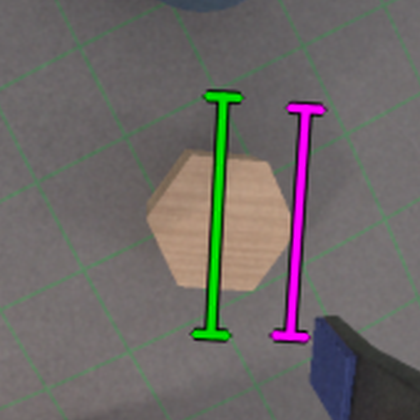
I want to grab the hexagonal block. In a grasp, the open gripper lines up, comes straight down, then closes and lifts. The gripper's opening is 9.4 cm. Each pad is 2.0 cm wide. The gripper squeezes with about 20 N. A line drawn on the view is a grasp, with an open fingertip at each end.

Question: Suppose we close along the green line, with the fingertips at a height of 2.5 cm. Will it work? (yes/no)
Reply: yes
